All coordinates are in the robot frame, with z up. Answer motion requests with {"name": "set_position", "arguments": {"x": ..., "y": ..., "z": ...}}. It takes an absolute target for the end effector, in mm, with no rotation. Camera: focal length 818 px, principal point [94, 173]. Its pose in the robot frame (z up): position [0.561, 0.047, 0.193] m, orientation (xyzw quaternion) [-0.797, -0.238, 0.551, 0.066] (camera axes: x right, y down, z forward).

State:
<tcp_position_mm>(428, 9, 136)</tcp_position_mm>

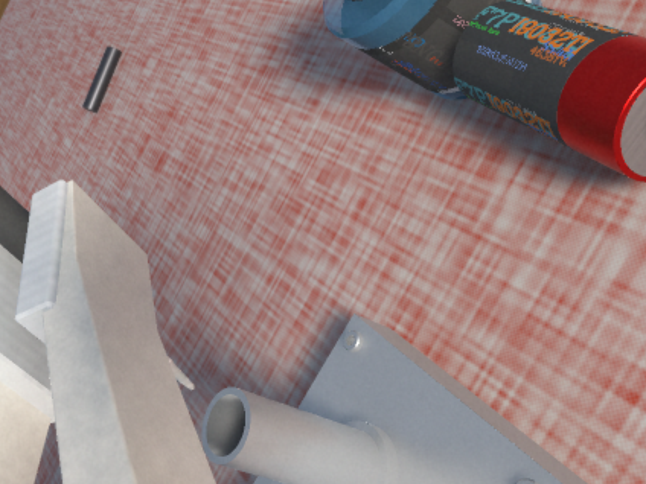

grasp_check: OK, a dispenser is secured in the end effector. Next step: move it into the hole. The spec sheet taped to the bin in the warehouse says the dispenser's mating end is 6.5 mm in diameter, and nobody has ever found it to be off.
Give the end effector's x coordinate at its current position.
428
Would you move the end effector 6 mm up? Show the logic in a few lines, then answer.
Now at (428, 9, 136)
Move by (0, 0, 6)
x: 428 + 0 = 428
y: 9 + 0 = 9
z: 136 + 6 = 142
So: {"name": "set_position", "arguments": {"x": 428, "y": 9, "z": 142}}
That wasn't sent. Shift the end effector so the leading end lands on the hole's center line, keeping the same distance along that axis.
{"name": "set_position", "arguments": {"x": 428, "y": 3, "z": 136}}
